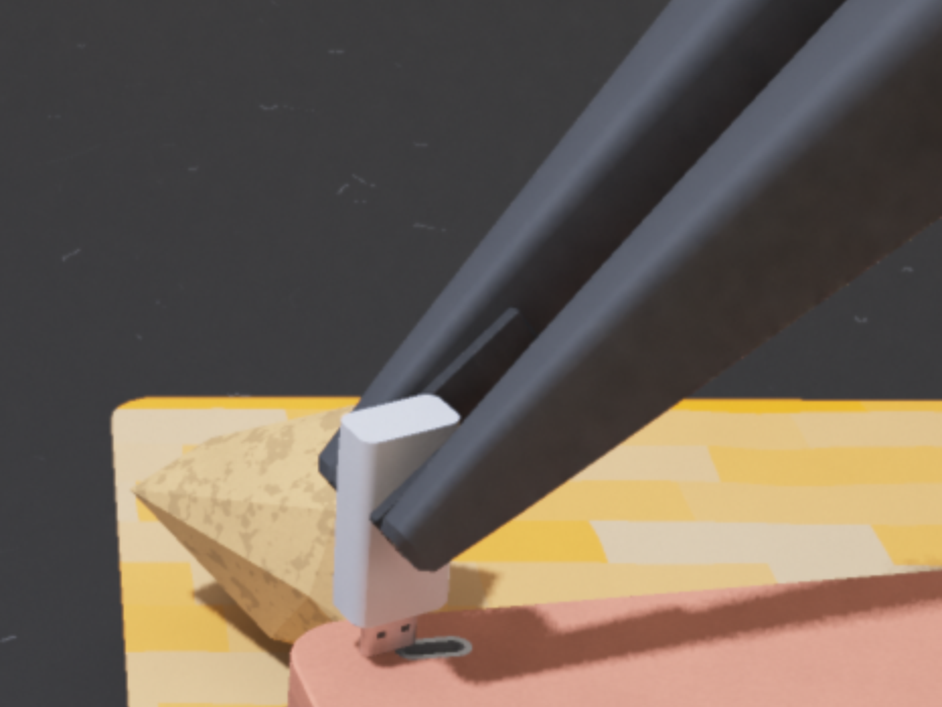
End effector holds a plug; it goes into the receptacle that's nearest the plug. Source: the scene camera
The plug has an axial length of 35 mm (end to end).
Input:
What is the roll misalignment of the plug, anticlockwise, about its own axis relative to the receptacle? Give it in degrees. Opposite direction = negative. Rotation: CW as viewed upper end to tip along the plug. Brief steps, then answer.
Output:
Across its tip, its midline runs from [360, 654] to [414, 639]
Matched to the receptacle, that would run from [358, 650] to [416, 643]
So it's rolled about 13° anticlockwise
So: 13
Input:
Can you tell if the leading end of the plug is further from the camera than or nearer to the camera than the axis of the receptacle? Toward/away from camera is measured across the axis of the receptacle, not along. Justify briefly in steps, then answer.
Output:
Tip at [387, 647], receptacle at [432, 648]
Gap along the axis ≈ 0.4 mm
Pushed straight in, it lands at [387, 649]
Its miss has a component of 5.9 px nearer to the camera
Scale that way ≈ 3.86 px/mm
Offset = 5.9 / 3.86 = 1.5 mm
So: Nearer
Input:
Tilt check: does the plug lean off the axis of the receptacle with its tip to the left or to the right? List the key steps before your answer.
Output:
Tip at [387, 647]
30 mm back along its center line: [398, 454]
If it were straight, that would be at [406, 447]
The difference has a component of 7.8 px to the left
At about 7.89 px/mm, that's 7.8 / 7.89 = 1.0 mm
Its upper end leans asin(1.0 / 30) = 2° that way, so its tip points to the right
So: Right
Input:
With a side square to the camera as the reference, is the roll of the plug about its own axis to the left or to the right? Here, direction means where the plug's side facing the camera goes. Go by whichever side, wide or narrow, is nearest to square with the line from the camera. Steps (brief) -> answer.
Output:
Across its tip, its midline runs from [360, 654] to [414, 639]
Square to the camera, that would run from [357, 645] to [418, 648]
So it's rolled about 31° to the right
So: Right
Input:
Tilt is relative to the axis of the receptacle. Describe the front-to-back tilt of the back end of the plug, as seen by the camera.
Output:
Leaning toward the camera
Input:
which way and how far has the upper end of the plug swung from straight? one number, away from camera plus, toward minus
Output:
-4°
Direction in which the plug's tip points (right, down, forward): [0.03, 0.80, 0.59]
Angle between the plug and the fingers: 54 degrees
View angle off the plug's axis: 55 degrees
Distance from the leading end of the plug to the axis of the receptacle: 6.2 mm
